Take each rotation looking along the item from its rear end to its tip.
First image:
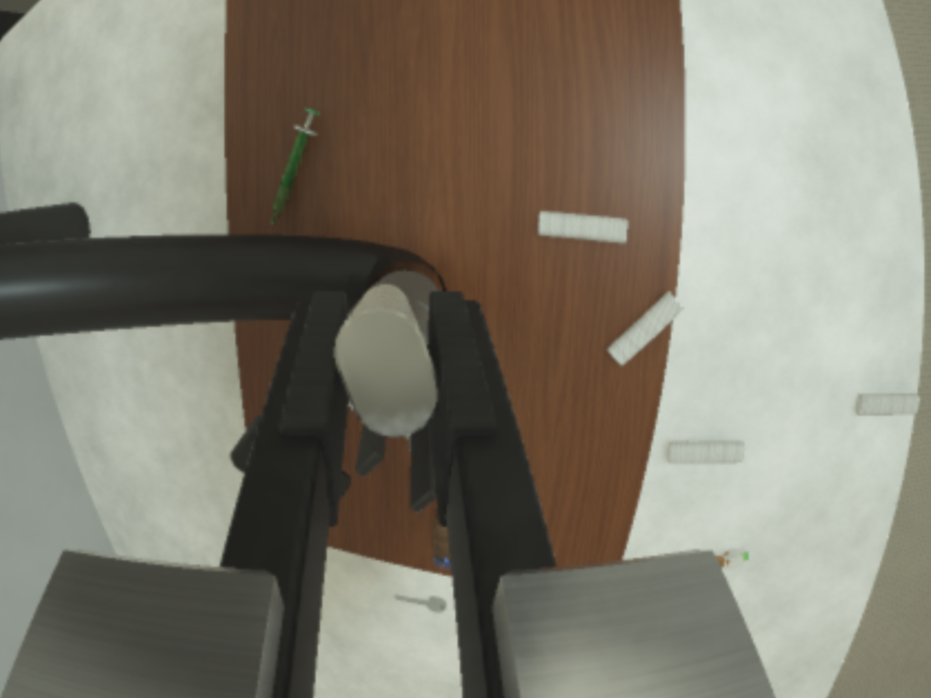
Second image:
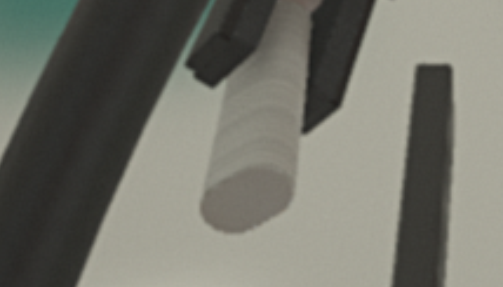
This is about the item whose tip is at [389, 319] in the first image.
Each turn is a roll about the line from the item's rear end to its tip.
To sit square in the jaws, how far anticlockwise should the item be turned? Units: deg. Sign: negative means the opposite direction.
-20
